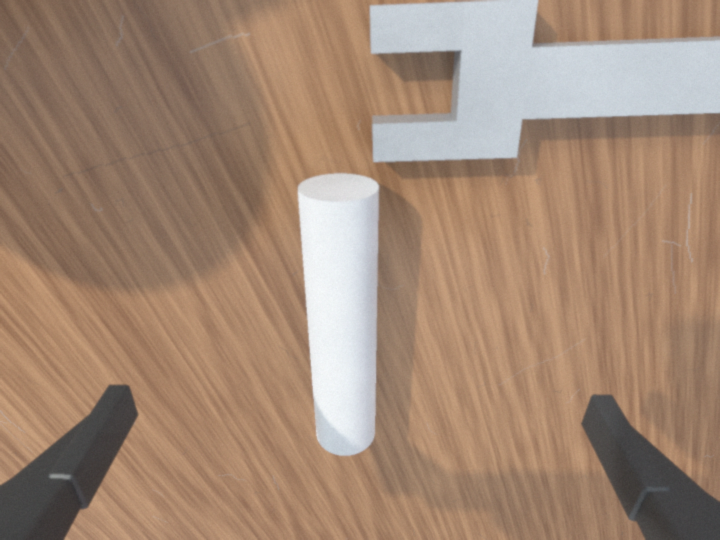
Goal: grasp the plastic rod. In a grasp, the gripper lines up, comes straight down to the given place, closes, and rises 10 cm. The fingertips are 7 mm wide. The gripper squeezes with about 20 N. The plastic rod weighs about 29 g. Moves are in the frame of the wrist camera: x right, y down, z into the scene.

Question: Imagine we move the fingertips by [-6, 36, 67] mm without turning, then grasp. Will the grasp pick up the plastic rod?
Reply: No

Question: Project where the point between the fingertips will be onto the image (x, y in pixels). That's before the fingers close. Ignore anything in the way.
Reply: [343, 449]

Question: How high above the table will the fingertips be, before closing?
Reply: 11 mm
